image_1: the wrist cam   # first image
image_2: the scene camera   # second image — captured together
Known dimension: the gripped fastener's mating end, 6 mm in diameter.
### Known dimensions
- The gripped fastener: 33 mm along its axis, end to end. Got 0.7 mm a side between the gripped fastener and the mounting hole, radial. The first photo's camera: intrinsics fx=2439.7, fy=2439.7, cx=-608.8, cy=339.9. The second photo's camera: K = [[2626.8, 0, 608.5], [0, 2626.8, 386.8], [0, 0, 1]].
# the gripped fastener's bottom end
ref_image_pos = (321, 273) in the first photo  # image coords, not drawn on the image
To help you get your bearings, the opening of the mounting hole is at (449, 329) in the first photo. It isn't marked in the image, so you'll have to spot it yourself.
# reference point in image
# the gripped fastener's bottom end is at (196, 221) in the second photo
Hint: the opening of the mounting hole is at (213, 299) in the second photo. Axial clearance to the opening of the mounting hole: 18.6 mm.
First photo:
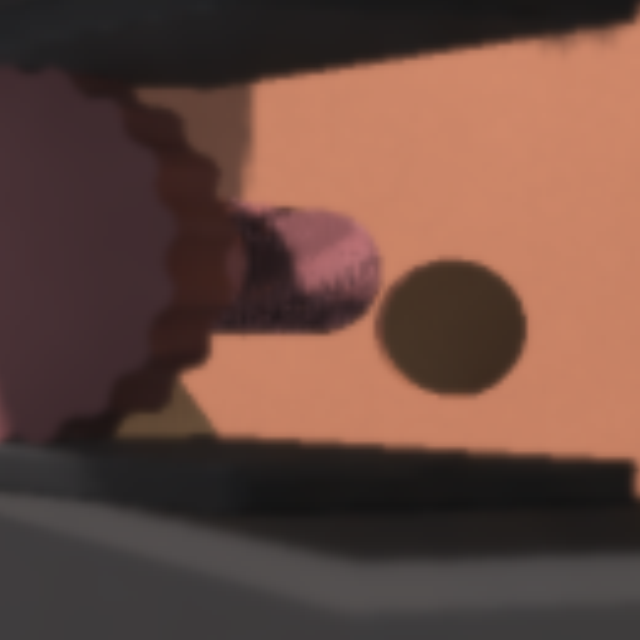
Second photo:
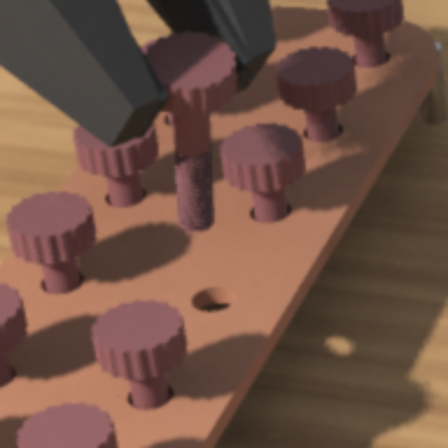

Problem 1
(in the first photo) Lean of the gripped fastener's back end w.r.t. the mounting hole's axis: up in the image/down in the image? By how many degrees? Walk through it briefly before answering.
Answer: Tip at (321, 273)
30 mm back along its center line: (31, 256)
If it were straight, that would be at (186, 261)
The difference has a component of 6.7 px up in the image
At about 26.81 px/mm, that's 6.7 / 26.81 = 0.2 mm
Its back end leans asin(0.2 / 30) = 0° that way
So: 0°

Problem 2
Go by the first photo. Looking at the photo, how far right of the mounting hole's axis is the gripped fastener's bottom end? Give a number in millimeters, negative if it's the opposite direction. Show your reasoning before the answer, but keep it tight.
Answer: Tip at (321, 273), mounting hole at (449, 329)
Gap along the axis ≈ 18.6 mm
Pushed straight in, it lands at (378, 278)
Its miss has a component of 71.6 px left
Scale that way ≈ 20.1 px/mm
Offset = 71.6 / 20.1 = 3.6 mm
So: -3.6

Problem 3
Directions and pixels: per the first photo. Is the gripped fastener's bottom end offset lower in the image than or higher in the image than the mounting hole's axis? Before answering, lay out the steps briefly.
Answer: Tip at (321, 273), mounting hole at (449, 329)
Gap along the axis ≈ 18.6 mm
Pushed straight in, it lands at (378, 278)
Its miss has a component of 51.0 px up in the image
Scale that way ≈ 18.68 px/mm
Offset = 51.0 / 18.68 = 2.7 mm
So: higher

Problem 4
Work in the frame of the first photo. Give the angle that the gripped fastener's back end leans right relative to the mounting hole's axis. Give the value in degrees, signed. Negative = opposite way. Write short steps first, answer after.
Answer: Tip at (321, 273)
30 mm back along its center line: (31, 256)
If it were straight, that would be at (186, 261)
The difference has a component of 159.3 px left
At about 27.18 px/mm, that's 159.3 / 27.18 = 5.9 mm
Its back end leans asin(5.9 / 30) = 11° that way, so its tip points right
So: -11
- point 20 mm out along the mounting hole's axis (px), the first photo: (397, 331)
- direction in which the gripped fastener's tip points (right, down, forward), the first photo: [0.66, 0.00, 0.76]
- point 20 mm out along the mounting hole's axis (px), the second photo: (197, 199)
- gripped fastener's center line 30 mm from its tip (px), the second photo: (189, 77)
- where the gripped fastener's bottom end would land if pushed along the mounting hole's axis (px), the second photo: (211, 314)
